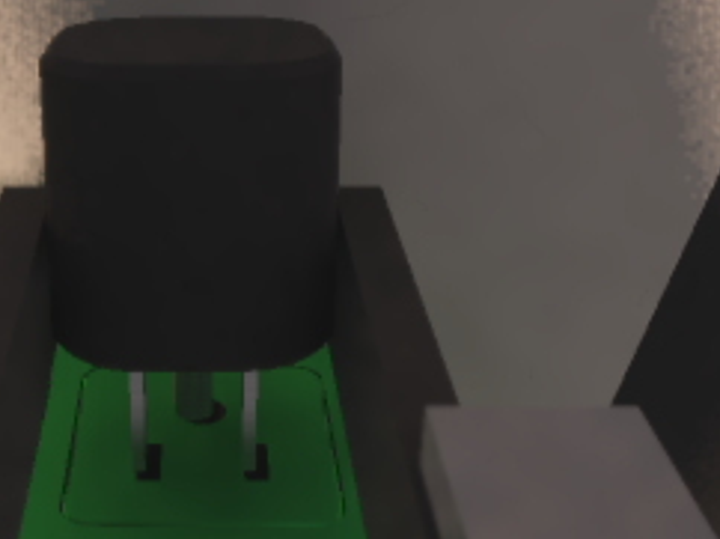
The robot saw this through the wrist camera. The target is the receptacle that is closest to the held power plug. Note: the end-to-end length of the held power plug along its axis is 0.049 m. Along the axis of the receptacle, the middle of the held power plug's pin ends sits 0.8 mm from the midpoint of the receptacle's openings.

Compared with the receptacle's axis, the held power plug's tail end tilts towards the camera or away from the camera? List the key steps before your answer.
If it were straight, the held power plug would be seen about 56° from end-on
It's seen about 61° from end-on
Its tail end leans 61 - 56 = 5° away from the camera, so its leading end points towards the camera
Final answer: Away

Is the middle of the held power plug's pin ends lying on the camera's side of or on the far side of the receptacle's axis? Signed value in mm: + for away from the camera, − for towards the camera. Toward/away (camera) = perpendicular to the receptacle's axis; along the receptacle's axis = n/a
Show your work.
Leading end at (194, 437), receptacle at (202, 437)
Gap along the axis ≈ 0.8 mm
Pushed straight in, it lands at (194, 443)
Its miss has a component of 5.9 px towards the camera
Scale that way ≈ 4.67 px/mm
Offset = 5.9 / 4.67 = 1.3 mm
Final answer: -1.3

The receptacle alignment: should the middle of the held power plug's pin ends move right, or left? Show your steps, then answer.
Leading end at (194, 437), receptacle at (202, 437)
Gap along the axis ≈ 0.8 mm
Pushed straight in, it lands at (194, 443)
Its miss has a component of 8.4 px left
Scale that way ≈ 8.19 px/mm
Offset = 8.4 / 8.19 = 1.0 mm
Final answer: Right

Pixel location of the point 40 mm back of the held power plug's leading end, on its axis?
(191, 116)

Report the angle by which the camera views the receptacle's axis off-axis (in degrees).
56°

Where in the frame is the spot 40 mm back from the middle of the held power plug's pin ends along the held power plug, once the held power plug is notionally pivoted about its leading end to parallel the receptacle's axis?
(194, 125)
